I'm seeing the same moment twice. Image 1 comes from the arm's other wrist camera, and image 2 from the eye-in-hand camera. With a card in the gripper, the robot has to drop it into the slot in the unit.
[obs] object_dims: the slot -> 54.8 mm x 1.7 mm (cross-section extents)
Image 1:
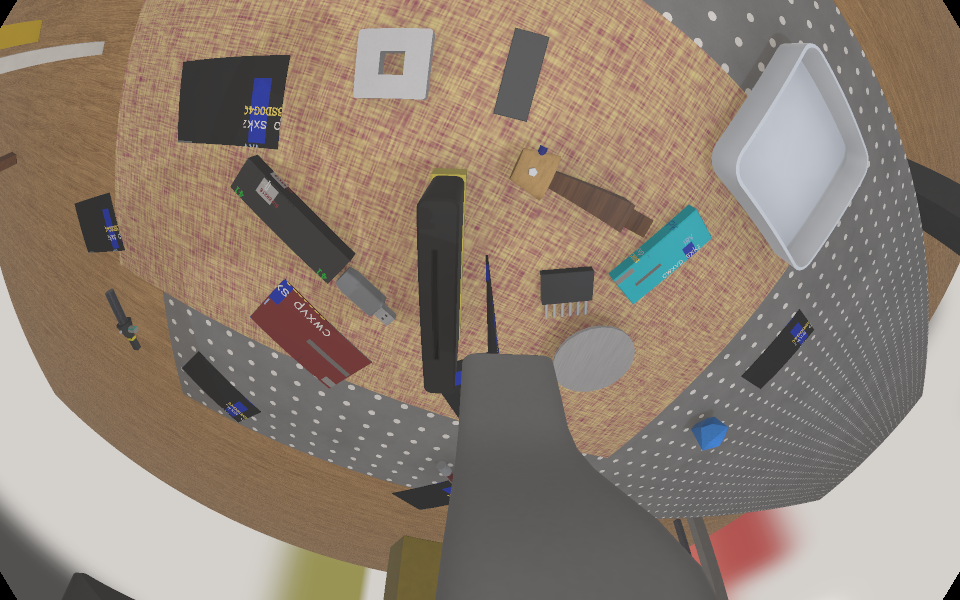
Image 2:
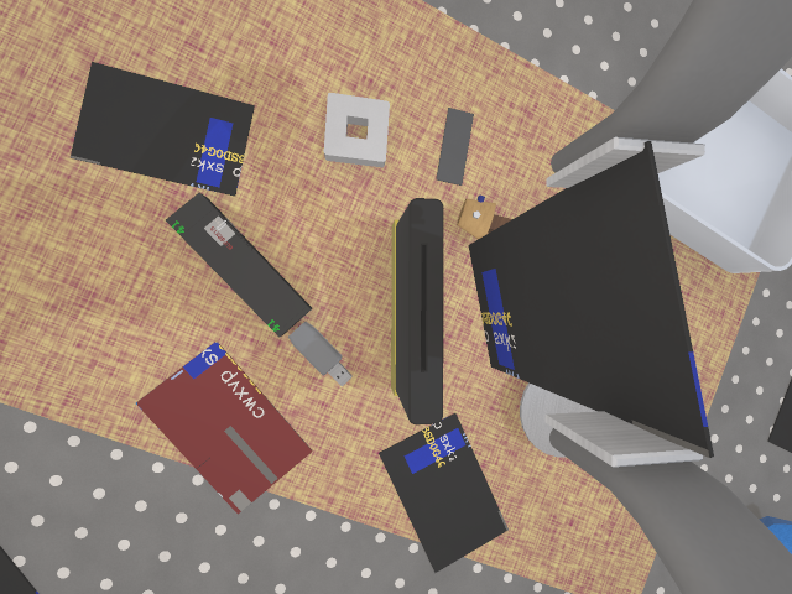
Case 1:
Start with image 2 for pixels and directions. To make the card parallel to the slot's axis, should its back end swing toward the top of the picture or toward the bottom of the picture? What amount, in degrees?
down, 3°
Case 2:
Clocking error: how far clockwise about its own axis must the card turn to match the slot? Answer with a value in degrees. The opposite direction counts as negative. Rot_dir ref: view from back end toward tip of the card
+10
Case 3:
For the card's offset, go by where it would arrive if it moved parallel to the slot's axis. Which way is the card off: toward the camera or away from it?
Away from the camera, 24.1 mm.
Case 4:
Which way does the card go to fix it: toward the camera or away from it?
Toward the camera, 24.1 mm.
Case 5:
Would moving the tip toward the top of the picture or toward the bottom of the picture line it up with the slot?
down
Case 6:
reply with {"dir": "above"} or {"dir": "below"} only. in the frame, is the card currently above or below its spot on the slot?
{"dir": "above"}
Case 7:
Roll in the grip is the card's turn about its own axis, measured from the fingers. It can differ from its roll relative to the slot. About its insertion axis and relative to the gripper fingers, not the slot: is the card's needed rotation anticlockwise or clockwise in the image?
clockwise
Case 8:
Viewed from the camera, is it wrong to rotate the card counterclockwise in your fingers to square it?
Yes
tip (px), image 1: (494, 316)
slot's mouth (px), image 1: (435, 311)
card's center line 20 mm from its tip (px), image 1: (495, 345)
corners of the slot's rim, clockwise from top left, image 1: (432, 252), (436, 252), (438, 359), (434, 359)
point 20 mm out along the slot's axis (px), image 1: (429, 341)
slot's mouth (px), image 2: (424, 307)
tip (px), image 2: (480, 305)
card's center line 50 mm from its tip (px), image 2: (550, 302)
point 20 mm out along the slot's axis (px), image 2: (436, 309)
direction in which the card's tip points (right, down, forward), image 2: [-0.13, 0.04, 0.99]
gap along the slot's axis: 2.7 mm
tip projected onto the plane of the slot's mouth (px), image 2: (477, 305)
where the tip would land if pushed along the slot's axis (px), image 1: (493, 312)
